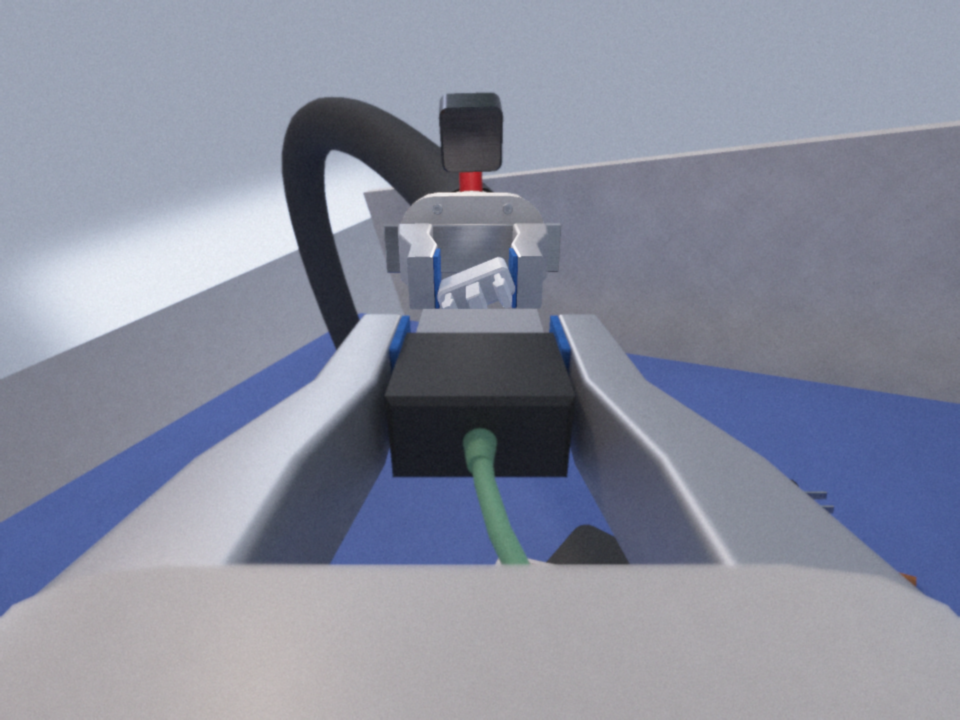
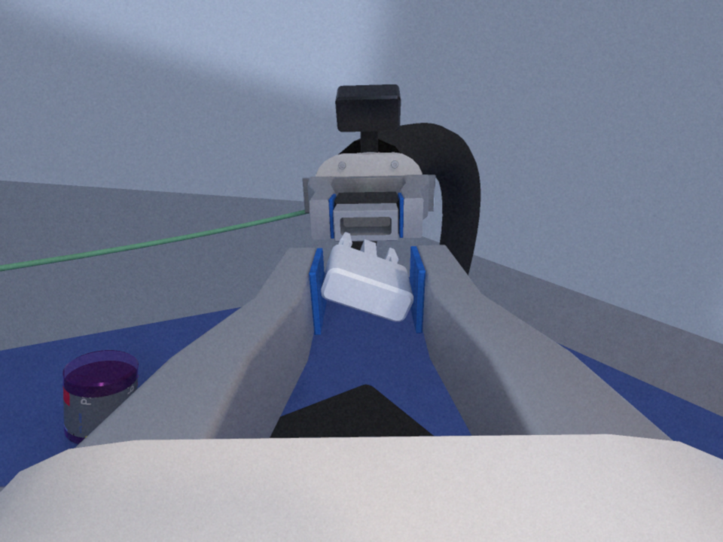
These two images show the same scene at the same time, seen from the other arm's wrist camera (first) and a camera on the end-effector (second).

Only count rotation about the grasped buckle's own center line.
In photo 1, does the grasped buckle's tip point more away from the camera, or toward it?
toward
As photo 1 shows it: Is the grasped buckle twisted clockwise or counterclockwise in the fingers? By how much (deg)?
counterclockwise, 21.6°
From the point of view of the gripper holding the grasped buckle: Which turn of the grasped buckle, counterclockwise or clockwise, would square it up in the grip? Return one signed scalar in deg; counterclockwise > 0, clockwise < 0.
+21.6
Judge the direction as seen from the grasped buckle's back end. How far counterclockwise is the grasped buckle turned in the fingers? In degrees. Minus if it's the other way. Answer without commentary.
-21.6
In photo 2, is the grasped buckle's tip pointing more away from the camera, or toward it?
away
